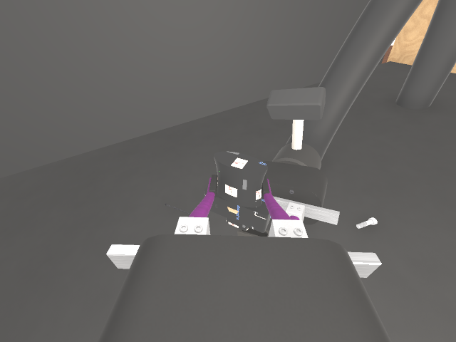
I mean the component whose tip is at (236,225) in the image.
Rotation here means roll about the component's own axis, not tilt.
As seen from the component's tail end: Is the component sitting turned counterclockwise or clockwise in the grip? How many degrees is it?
25° clockwise
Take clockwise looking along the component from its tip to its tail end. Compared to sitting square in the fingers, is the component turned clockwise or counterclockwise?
Counterclockwise
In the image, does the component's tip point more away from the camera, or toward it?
Away
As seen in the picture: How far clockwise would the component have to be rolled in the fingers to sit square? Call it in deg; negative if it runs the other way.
-25
